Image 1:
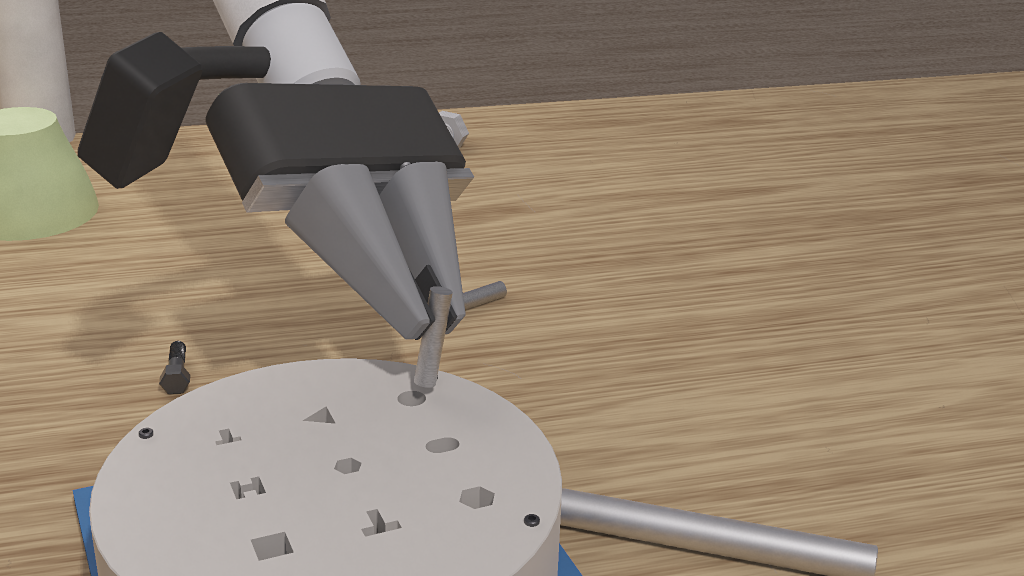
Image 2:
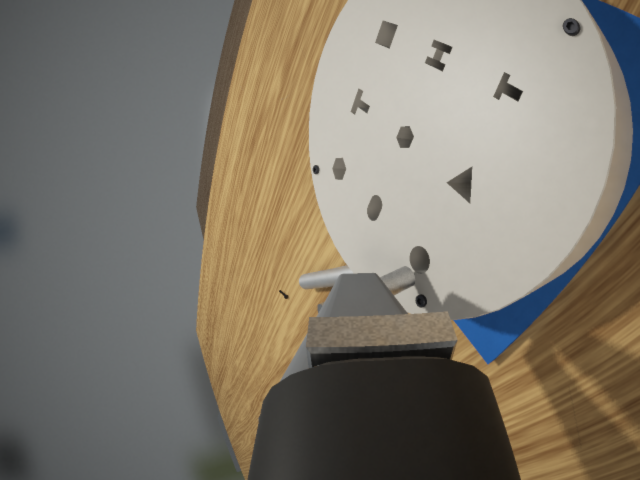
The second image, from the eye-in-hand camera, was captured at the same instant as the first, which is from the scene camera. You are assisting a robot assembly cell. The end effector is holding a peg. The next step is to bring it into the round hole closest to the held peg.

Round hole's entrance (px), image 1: (411, 398)
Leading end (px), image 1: (424, 382)
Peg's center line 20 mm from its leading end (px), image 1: (432, 338)
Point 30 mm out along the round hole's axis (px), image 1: (411, 335)
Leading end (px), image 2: (407, 276)
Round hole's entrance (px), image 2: (419, 259)
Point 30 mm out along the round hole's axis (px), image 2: (363, 271)
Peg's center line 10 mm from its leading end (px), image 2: (389, 285)
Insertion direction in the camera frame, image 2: [0.86, -0.08, 0.51]
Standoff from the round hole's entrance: 5 mm
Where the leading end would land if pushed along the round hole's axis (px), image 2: (415, 274)
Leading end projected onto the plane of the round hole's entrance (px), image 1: (424, 392)
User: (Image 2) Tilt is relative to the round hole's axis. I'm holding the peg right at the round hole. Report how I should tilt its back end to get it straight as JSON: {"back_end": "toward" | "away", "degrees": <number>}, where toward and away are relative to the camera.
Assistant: {"back_end": "toward", "degrees": 7}
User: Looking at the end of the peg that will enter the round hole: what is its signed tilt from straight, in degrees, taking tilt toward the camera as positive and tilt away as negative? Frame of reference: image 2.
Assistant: 7°
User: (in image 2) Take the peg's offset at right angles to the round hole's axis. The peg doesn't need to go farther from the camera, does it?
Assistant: No, it doesn't.
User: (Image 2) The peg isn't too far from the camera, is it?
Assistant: Yes, it is.
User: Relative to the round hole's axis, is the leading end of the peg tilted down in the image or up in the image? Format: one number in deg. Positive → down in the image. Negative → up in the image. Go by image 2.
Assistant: -10
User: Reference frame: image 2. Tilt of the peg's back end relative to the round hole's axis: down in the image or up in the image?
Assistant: Down
